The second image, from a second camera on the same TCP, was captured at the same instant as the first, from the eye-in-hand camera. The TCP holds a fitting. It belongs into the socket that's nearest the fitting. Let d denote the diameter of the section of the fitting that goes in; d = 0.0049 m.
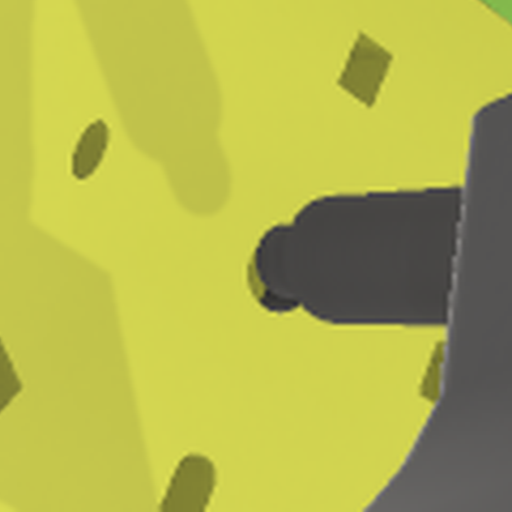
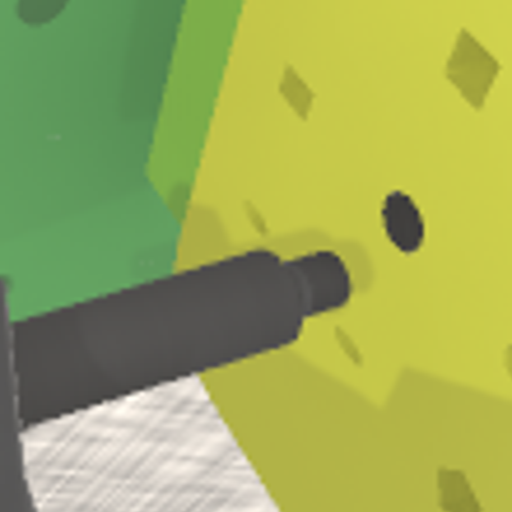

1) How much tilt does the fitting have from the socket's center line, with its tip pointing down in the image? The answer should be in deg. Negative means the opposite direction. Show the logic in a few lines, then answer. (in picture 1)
Tip at [285, 260]
10 mm back along its center line: [378, 258]
If it were straight, that would be at [382, 258]
The difference has a component of 0.1 px up in the image
At about 16.19 px/mm, that's 0.1 / 16.19 = 0.0 mm
Its rear end leans asin(0.0 / 10) = 0° that way
Final answer: 0

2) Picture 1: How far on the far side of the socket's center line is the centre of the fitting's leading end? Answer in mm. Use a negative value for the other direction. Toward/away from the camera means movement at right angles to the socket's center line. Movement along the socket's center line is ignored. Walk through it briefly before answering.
Picture 1: tip at [285, 260], socket at [279, 275]
Picture 2: tip at [333, 277], socket at [402, 222]
Let g be the gap along the axis, d the offset away from picture 1's camera, and s the offset downward in picture 1
s ≈ -1.0 mm
In picture 1 it looks 0.4 mm out along the axis: 0.58 g + 0.82 d + 0.01 s = 0.4
In picture 2 it looks 6.4 mm out along the axis: 0.83 g - 0.24 d - 0.51 s = 6.4
Solving: g = 6.0 mm, d = -3.8 mm
Final answer: -3.8
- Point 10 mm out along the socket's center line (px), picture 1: [370, 274]
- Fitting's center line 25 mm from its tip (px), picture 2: [62, 361]
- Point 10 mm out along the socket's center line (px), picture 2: [298, 250]
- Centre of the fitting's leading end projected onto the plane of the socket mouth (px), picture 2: [395, 260]
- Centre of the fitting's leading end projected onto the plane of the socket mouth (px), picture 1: [232, 261]
